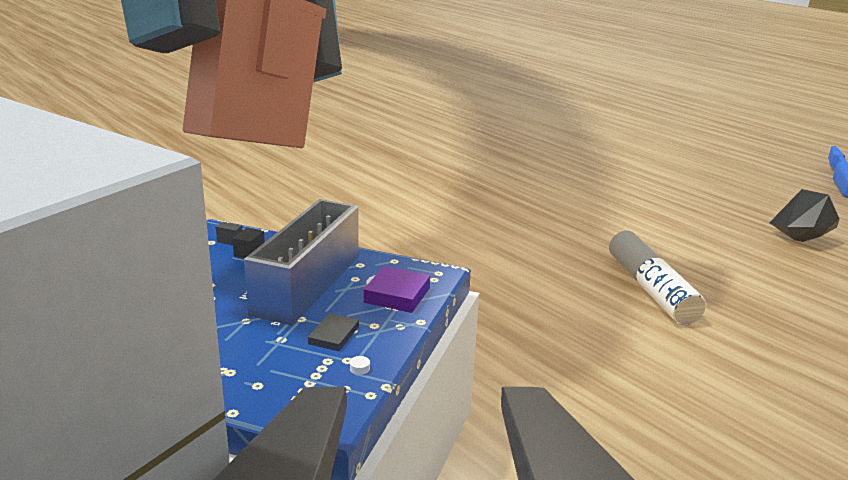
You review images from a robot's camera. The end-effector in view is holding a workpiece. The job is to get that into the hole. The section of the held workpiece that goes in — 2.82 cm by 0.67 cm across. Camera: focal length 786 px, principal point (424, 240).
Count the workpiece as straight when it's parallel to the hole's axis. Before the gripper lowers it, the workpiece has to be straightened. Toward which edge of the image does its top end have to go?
Left

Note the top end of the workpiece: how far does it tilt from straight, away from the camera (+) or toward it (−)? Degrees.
18°

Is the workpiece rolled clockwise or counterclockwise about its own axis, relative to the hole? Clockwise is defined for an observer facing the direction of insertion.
Clockwise

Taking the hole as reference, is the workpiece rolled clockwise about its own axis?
Yes

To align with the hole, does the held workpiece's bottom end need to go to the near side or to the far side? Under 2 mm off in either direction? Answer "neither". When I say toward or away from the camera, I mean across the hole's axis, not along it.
Near side

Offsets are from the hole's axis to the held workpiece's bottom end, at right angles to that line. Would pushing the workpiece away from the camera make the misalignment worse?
Yes

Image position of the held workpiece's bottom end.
(247, 141)

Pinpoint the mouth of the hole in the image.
(305, 229)

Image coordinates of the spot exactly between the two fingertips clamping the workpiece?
(249, 59)

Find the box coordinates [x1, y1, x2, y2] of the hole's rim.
[252, 200, 351, 262]

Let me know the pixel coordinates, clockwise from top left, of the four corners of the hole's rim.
(252, 255), (320, 200), (351, 206), (287, 262)

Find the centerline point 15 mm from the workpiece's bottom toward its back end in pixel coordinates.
(257, 64)

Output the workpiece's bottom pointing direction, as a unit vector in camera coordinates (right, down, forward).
[-0.15, 0.98, 0.11]

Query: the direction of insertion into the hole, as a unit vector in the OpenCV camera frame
[-0.03, 0.90, 0.44]

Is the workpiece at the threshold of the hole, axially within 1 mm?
No

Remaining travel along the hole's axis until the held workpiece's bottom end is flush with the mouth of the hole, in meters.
0.0168 m

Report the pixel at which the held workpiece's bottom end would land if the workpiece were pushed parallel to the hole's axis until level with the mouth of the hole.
(252, 219)

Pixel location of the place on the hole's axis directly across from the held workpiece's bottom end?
(302, 149)
